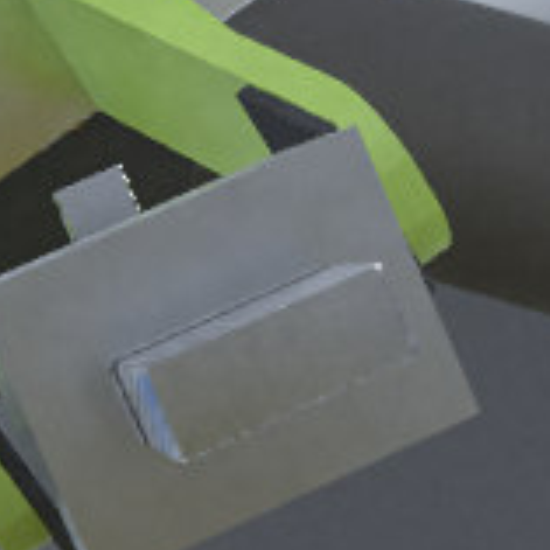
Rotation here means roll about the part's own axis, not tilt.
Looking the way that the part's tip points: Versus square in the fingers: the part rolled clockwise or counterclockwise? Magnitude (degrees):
Counterclockwise, 12°

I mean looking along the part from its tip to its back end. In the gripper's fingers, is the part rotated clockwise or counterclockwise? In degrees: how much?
Clockwise, 12°

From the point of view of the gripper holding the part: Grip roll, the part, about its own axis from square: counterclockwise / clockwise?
Counterclockwise

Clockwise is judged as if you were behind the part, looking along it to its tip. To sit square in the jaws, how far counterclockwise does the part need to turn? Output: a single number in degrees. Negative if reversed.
-12
